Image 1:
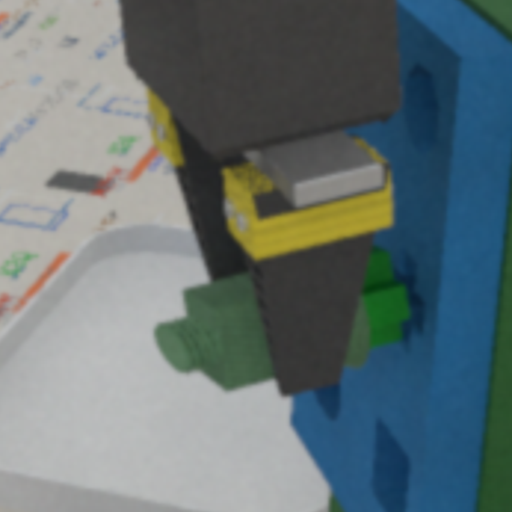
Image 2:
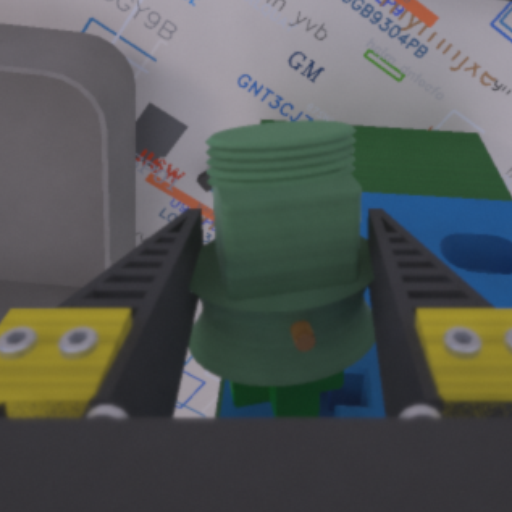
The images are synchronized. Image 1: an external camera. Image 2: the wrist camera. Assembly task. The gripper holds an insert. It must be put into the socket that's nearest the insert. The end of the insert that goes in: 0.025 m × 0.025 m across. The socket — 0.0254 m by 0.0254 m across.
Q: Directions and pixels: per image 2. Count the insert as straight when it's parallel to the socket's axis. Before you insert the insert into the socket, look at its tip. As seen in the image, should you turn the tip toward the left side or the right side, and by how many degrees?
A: The left side, 4 degrees
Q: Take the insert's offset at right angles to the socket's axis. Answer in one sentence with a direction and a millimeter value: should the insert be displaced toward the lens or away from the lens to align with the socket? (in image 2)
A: It should be displaced 7.6 mm away from the lens.
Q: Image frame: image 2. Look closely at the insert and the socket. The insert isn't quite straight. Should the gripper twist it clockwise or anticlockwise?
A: clockwise
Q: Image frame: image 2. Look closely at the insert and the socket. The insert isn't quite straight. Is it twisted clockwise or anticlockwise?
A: anticlockwise
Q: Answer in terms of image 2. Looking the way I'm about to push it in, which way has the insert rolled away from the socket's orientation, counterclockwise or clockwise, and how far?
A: Counterclockwise, 14°.
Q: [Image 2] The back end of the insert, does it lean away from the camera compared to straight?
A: Yes
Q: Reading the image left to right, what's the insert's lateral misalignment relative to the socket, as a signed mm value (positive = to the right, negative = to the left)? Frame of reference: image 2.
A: -7.0 mm
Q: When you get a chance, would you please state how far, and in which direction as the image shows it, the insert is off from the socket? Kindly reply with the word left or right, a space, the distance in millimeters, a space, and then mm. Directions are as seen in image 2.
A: left 7.0 mm
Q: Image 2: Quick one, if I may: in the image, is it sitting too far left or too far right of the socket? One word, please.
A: left
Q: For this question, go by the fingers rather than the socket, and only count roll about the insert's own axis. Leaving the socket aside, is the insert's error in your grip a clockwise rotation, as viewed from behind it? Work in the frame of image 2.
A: No
